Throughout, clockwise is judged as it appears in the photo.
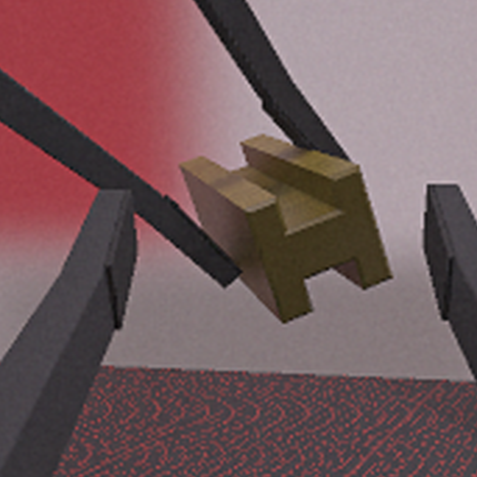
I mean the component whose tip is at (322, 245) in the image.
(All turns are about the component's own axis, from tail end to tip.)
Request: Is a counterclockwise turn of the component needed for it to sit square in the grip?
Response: yes
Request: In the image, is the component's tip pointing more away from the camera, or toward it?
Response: toward
